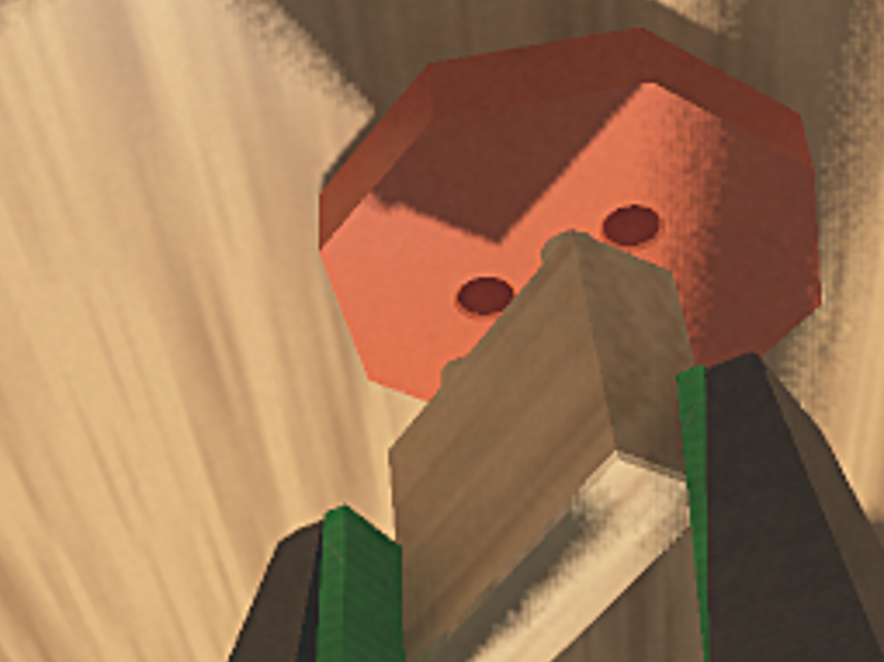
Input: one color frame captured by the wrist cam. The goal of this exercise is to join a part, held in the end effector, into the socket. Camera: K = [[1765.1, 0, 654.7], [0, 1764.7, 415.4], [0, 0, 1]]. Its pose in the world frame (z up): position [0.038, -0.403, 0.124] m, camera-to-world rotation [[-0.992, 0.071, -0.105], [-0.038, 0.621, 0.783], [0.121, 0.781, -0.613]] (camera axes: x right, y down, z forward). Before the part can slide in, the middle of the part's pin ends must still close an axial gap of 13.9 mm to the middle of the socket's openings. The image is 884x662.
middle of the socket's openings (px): [558, 264]
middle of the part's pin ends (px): [516, 311]
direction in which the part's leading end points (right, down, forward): [-0.16, -0.73, 0.66]
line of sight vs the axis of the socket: 46.9°
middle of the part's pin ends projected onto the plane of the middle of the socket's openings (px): [505, 198]
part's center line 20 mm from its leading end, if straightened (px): [534, 497]

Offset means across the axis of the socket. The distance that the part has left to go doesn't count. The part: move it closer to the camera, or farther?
Farther

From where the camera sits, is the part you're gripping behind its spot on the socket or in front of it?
In front

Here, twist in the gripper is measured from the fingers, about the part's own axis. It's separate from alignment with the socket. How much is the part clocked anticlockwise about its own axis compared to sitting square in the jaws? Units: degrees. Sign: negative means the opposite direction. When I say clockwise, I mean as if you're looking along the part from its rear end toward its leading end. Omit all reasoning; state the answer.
24.7

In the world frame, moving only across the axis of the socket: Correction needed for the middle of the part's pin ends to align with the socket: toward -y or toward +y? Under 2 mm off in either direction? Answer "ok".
+y

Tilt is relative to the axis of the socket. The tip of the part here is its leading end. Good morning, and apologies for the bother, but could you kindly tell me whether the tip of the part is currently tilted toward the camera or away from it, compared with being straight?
Away

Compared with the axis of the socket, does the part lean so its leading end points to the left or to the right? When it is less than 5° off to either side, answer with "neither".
neither

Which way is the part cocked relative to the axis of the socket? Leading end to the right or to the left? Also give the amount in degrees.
2.6° left

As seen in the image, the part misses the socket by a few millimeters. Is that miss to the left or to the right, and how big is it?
To the left, 4.2 mm

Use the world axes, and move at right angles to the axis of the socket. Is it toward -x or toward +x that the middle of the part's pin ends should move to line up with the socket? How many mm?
4.8 mm -x

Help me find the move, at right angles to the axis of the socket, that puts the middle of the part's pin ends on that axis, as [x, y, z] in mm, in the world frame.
[-4.8, 9.2, 0.0]

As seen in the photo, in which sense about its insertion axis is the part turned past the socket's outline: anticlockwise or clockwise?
anticlockwise

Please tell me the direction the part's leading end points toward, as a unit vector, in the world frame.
[0.04, 0.07, -1.00]
